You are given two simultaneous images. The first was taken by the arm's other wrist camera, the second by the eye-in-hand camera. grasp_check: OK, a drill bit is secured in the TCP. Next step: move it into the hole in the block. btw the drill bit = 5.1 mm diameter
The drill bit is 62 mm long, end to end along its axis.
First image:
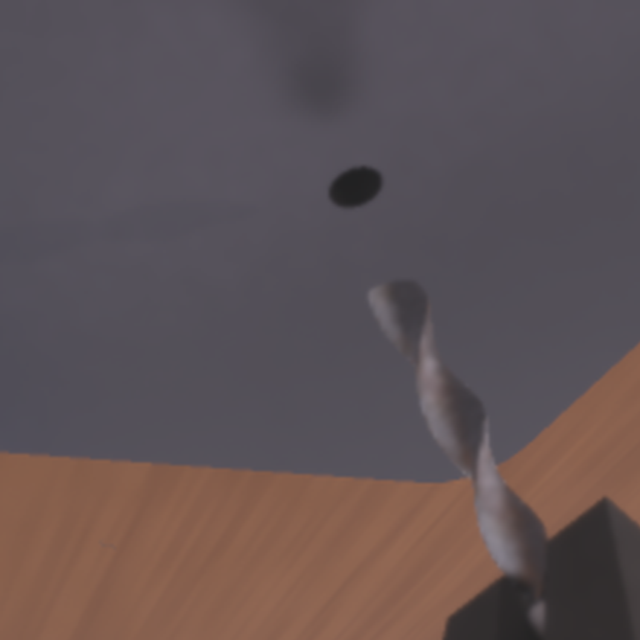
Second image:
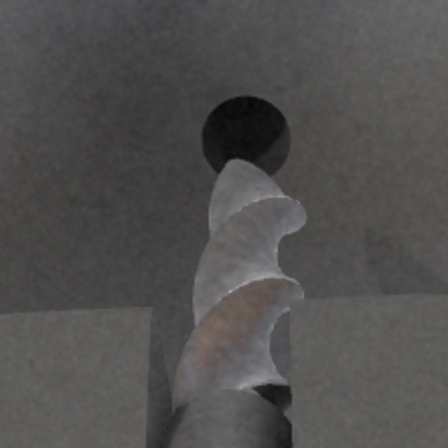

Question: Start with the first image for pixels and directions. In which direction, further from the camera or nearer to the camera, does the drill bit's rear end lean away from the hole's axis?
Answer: nearer
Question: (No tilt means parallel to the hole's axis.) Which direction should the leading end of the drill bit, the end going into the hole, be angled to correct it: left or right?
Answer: right
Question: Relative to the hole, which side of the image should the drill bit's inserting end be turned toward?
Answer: Right
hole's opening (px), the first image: (355, 187)
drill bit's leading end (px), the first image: (393, 290)
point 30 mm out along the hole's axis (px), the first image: (454, 459)
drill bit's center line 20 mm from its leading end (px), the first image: (480, 465)
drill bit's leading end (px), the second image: (260, 196)
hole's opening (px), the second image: (246, 140)
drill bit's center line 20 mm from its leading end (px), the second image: (245, 321)
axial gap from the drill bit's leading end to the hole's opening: 11.9 mm
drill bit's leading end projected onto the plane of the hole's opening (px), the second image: (246, 140)
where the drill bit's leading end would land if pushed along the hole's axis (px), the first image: (355, 187)
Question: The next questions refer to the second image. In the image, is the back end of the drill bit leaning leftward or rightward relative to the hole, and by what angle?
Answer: Leftward, 6°
